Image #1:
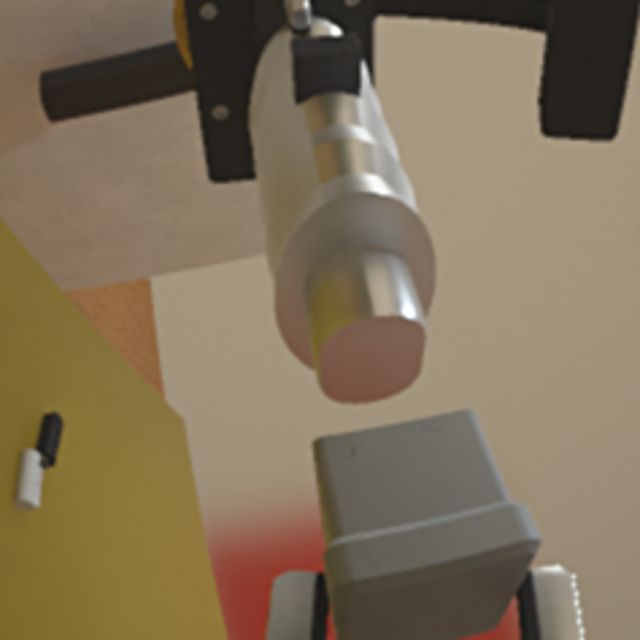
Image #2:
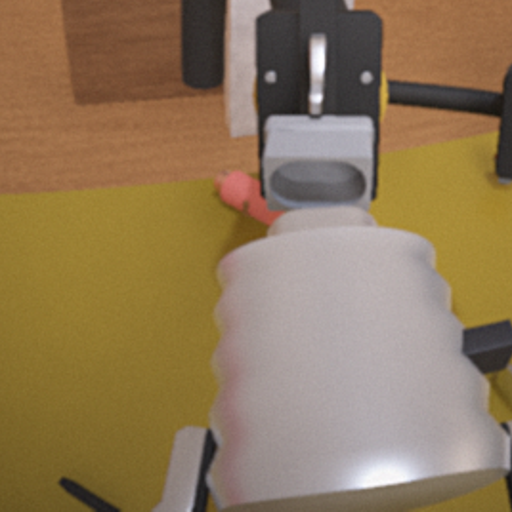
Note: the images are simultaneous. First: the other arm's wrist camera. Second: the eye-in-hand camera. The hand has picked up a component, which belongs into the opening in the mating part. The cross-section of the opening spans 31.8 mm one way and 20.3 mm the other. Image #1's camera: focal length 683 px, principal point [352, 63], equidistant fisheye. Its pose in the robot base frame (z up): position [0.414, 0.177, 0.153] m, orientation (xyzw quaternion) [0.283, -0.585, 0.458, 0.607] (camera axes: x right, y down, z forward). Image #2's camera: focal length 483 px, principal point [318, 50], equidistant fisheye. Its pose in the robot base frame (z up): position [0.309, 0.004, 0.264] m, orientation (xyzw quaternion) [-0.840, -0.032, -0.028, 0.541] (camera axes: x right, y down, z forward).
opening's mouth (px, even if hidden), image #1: [392, 482]
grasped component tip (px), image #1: [372, 364]
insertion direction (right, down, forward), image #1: [0.20, 0.43, -0.88]
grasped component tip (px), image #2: [322, 231]
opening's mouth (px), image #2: [317, 186]
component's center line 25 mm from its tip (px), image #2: [333, 299]
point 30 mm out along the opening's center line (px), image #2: [315, 252]
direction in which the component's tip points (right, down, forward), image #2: [-0.10, -0.38, 0.92]
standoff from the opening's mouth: 23.6 mm
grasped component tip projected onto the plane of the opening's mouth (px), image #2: [323, 180]
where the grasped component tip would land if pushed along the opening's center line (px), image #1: [406, 474]
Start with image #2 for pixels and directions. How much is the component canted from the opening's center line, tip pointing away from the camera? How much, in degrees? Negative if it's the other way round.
1
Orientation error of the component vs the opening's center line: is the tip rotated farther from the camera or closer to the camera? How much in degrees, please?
1 degree farther
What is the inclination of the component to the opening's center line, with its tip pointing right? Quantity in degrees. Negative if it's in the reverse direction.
-7
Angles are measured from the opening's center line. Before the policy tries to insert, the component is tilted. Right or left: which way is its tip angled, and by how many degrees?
Left, 7 degrees
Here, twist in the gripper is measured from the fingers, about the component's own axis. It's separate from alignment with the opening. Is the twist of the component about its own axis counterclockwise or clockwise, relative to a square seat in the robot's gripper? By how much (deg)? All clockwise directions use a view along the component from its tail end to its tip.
0 degrees
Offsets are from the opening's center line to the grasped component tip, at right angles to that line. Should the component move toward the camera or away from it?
away
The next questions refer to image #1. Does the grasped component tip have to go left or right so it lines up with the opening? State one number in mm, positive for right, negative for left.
-2.4
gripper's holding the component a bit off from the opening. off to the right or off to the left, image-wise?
to the right
